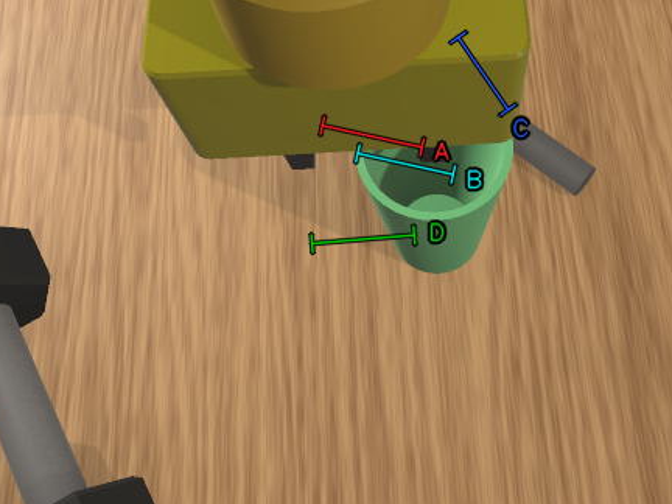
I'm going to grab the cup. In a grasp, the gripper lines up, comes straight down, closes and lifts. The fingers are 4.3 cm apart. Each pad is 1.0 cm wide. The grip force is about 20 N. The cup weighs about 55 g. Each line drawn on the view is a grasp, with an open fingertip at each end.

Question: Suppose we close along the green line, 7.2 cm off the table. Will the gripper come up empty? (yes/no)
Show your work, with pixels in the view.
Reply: Open fingertips: (312, 243) and (414, 235)
Way in: a finger hits the cup at (412, 217).
Answer: yes
